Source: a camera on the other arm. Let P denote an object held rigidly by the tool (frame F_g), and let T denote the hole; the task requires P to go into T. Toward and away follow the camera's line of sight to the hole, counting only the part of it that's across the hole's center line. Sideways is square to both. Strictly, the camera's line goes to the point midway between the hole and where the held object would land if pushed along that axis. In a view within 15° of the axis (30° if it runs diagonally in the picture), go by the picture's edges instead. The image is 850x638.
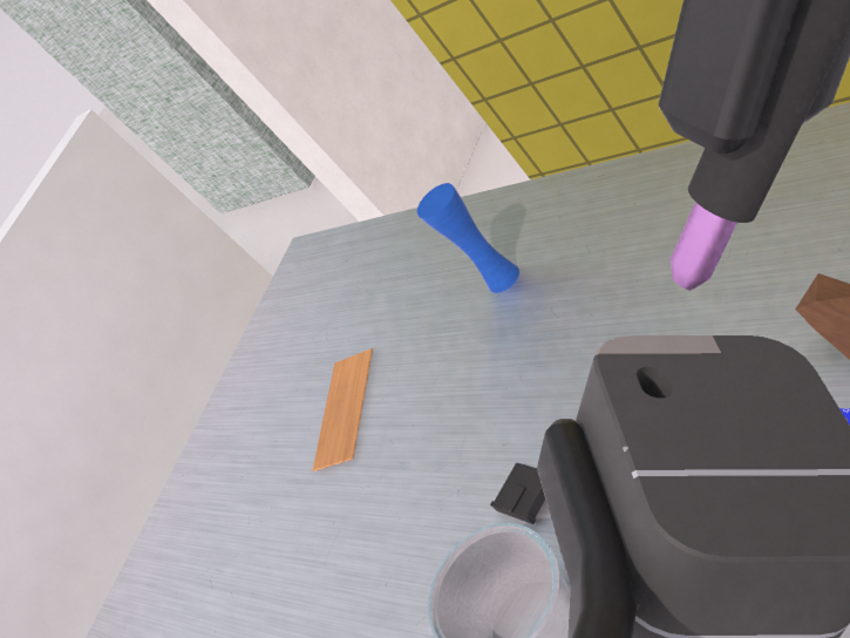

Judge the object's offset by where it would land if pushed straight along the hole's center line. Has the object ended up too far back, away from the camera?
Yes
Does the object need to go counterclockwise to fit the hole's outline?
No
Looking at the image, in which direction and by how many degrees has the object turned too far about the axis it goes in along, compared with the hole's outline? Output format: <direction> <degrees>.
counterclockwise 30
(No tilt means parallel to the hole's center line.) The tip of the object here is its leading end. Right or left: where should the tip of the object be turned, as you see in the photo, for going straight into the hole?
right
